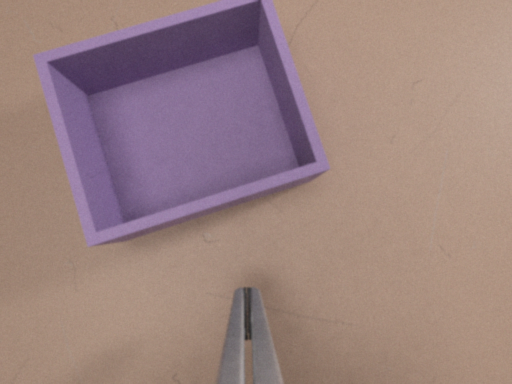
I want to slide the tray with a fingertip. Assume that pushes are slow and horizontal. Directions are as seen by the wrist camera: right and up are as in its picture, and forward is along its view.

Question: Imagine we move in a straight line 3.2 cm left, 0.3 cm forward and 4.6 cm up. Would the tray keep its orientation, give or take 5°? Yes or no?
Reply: No
